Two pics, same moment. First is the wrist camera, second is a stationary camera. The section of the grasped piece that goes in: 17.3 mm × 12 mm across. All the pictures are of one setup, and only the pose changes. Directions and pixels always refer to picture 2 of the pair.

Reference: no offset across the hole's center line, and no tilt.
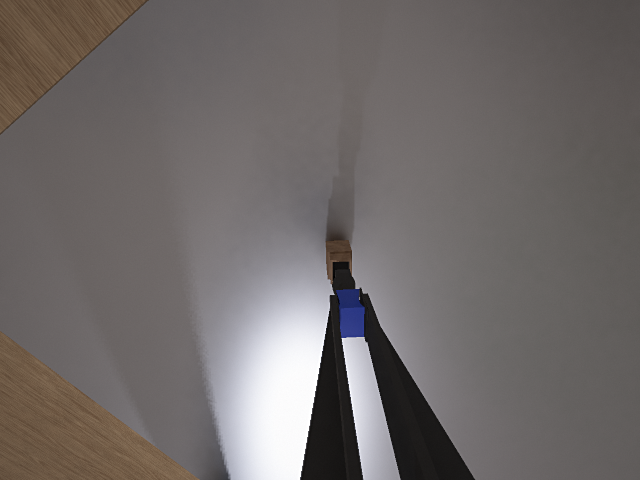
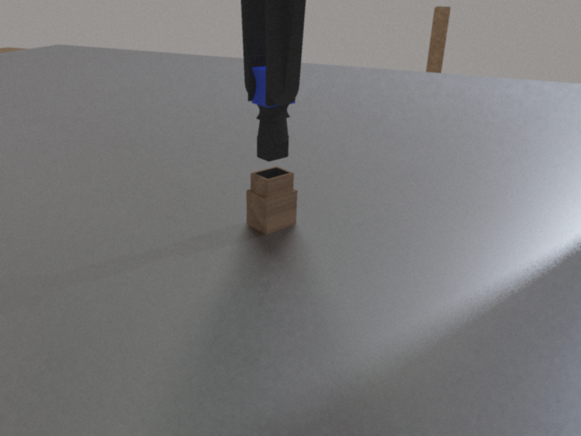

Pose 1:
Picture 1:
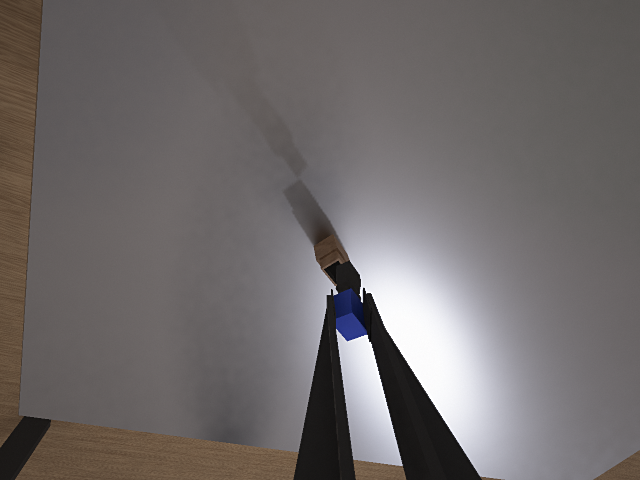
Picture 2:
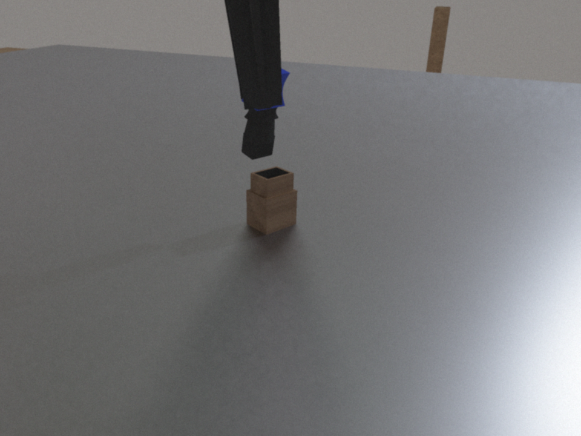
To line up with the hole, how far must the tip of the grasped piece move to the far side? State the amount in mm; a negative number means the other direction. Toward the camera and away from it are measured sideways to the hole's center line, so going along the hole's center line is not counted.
-6

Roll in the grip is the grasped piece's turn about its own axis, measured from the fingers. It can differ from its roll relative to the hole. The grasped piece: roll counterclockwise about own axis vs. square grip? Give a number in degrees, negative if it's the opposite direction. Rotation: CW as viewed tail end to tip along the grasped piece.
30.9

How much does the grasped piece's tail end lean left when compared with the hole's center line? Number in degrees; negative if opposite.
-6.5

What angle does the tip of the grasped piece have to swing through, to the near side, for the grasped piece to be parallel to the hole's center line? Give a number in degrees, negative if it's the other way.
9.3
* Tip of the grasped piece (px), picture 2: [256, 153]
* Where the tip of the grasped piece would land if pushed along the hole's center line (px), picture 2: [256, 169]
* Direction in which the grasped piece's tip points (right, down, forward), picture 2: [-0.15, 0.83, 0.54]

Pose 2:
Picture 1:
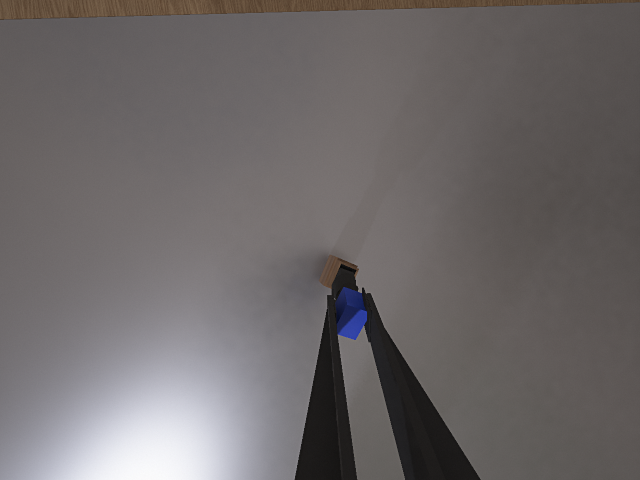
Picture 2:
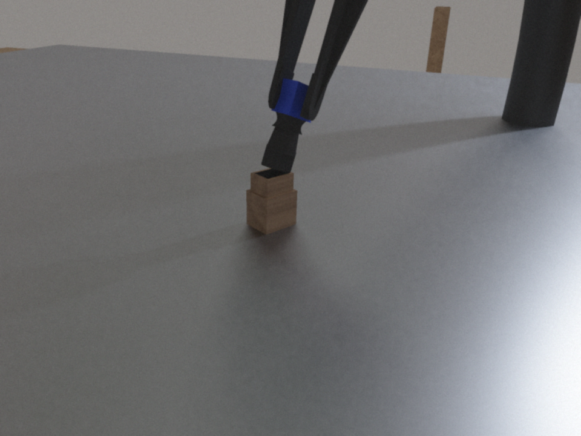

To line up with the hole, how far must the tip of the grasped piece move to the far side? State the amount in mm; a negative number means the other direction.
1

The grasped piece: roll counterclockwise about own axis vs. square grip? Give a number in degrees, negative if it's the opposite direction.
-24.7

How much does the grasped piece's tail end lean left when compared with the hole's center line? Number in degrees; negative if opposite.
-15.3

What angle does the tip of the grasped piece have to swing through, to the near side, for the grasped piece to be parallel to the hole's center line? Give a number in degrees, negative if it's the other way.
-15.6
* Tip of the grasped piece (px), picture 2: [275, 169]
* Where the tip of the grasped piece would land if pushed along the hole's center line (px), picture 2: [275, 173]
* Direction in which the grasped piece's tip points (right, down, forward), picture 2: [-0.29, 0.95, 0.14]
